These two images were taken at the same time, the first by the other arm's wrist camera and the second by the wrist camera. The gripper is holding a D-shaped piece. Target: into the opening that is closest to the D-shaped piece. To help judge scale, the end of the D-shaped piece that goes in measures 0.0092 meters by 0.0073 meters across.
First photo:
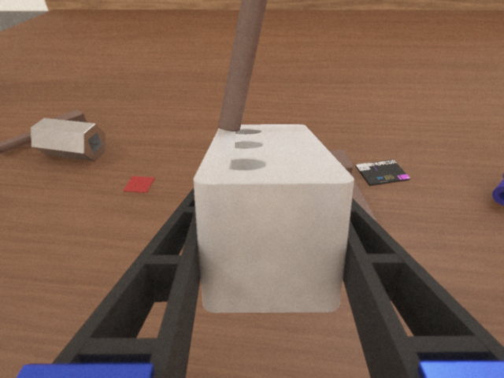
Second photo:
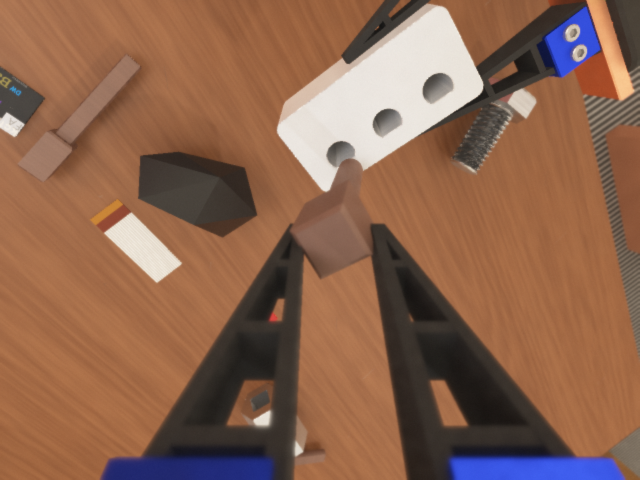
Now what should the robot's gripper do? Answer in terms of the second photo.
Tilt the D-shaped piece's rear end 5.4 degrees right and 11.7 degrees away from the camera, pivoting on its tip. Turn it 4.5 degrees counterclockwise, as seen from its rear end. Move the D-shaped piece 2.6 mm left and 6.1 mm towards the camera. Then push it straight in.
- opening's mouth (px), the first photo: [246, 131]
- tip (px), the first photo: [226, 128]
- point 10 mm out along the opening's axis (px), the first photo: [245, 101]
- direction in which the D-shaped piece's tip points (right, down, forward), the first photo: [-0.22, 0.91, 0.35]
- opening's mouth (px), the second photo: [341, 155]
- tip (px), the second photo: [350, 170]
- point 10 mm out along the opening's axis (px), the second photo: [342, 165]
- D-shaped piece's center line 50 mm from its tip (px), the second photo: [339, 210]
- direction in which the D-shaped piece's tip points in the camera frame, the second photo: [0.12, -0.36, 0.92]
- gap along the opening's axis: 1.1 mm
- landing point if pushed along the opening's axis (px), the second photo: [350, 169]
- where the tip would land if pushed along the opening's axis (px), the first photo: [226, 131]

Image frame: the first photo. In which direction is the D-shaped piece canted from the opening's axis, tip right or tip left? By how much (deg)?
left, 12.8 degrees

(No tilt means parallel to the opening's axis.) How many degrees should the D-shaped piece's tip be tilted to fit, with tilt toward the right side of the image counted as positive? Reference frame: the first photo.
12.8°

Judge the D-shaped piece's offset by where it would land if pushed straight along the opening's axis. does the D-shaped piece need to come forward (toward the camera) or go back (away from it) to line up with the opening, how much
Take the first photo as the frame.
forward, 0.6 mm

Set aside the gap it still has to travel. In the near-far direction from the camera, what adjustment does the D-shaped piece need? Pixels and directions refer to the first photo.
Move it nearer the camera.
